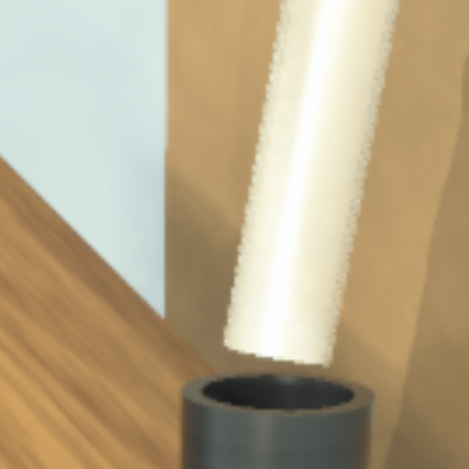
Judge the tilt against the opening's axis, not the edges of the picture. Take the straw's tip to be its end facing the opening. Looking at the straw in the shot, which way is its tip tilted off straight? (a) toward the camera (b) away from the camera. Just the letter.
a
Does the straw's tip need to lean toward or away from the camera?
It needs to lean away from the camera.
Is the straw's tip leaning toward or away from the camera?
It's leaning toward the camera.
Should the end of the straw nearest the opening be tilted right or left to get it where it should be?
right
